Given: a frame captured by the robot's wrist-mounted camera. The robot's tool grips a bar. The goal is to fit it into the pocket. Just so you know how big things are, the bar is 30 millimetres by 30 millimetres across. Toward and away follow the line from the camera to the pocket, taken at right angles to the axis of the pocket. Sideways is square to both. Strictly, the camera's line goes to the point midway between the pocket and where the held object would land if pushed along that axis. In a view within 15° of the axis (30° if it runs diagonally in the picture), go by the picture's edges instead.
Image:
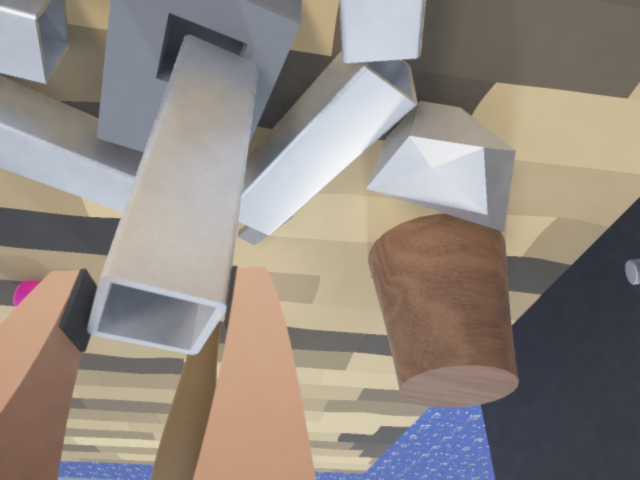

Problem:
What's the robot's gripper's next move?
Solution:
Swing the bar's tail end 3° away from the camera, pivoting on its leading end. Twist it 2° counterclockwise, as seen from its tail end. Move the bar 7 mm left and 4 mm toward the camera. Then push it straight in.
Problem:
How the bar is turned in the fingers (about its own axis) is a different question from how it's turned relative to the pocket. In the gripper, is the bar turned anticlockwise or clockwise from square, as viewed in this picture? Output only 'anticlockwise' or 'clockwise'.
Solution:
clockwise
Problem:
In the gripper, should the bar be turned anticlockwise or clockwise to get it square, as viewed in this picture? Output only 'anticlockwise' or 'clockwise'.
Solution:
anticlockwise
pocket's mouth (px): [200, 61]
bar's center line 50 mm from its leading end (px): [193, 161]
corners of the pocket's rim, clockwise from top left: [168, 12], [247, 44], [227, 103], [155, 78]
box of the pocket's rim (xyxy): [155, 12, 247, 103]
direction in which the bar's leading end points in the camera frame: [-0.01, -0.76, 0.65]
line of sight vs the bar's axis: 33°
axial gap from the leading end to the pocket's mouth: 4 mm
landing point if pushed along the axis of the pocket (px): [214, 74]
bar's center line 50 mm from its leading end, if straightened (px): [191, 166]
